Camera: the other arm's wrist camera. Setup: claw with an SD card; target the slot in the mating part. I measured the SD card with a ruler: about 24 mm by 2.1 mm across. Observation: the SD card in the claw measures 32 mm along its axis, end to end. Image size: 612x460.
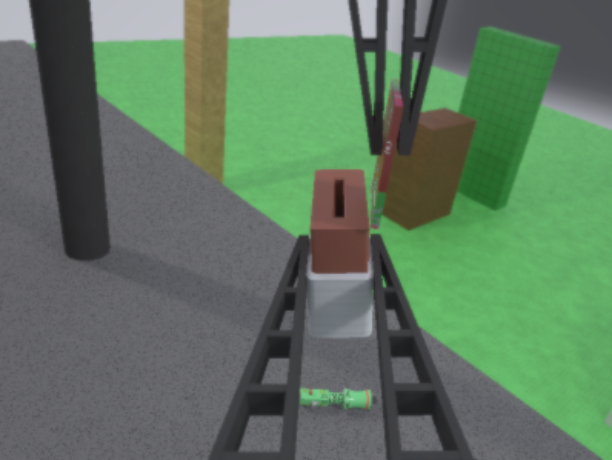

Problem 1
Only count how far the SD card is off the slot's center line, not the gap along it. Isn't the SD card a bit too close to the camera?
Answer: Yes
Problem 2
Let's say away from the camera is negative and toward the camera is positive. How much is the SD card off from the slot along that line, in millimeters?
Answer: +7.7 mm
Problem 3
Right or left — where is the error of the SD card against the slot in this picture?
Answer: Right
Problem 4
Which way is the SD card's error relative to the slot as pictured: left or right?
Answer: Right
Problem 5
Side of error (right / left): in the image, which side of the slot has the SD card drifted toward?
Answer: Right
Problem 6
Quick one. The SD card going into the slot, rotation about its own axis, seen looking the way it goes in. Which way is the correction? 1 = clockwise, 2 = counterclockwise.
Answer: 2
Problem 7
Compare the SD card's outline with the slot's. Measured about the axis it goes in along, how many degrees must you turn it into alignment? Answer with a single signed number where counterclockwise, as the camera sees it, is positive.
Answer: +3 degrees
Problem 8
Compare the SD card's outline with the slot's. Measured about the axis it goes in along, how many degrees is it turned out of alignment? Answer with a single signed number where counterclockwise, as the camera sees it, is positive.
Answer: -3 degrees
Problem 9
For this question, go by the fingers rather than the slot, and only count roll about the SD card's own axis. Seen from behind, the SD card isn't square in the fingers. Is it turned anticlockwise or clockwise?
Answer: clockwise
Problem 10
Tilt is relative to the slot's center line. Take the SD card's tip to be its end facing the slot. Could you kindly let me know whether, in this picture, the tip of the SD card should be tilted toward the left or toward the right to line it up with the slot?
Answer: The tip should be tilted toward the right.
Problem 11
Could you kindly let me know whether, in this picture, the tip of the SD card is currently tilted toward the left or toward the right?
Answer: The tip is tilted toward the left.
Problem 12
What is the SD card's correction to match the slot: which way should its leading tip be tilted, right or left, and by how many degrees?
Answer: Right, 8 degrees
